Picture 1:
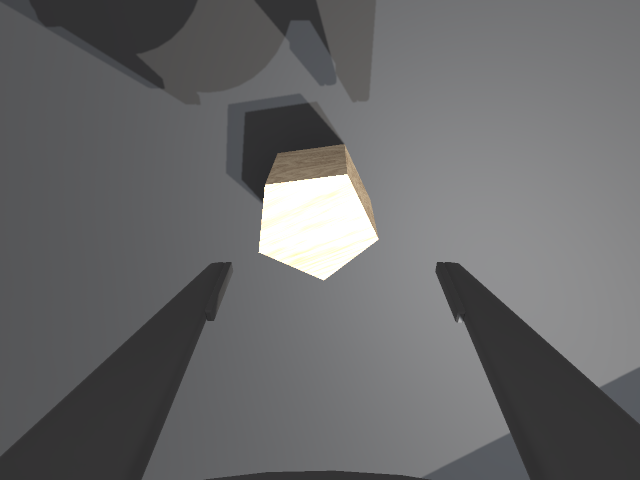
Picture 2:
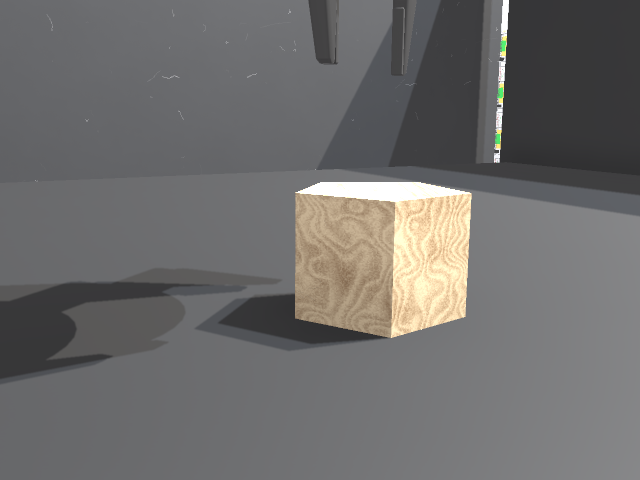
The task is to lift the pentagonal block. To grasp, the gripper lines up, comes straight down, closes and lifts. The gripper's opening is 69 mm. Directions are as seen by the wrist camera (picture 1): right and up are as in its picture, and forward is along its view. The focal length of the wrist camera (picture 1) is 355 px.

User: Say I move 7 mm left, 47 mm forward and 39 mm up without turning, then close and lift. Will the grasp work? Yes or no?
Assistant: Yes
